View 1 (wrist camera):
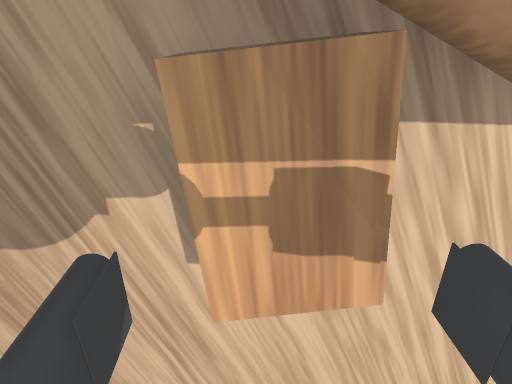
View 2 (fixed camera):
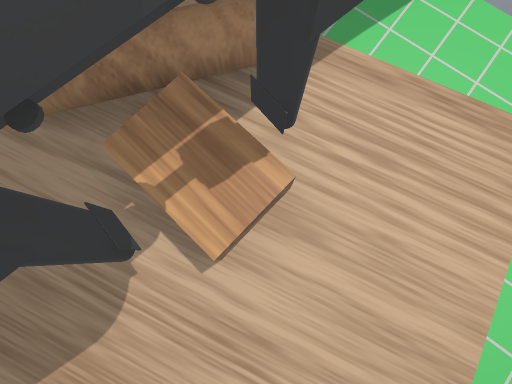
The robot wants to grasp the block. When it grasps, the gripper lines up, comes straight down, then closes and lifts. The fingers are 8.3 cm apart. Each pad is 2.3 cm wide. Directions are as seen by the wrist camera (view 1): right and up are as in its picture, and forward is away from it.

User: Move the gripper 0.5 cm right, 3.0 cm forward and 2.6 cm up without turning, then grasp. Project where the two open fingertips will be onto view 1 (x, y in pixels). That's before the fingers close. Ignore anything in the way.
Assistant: [172, 190] and [406, 185]

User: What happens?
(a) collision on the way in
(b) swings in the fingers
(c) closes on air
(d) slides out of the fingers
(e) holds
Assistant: e
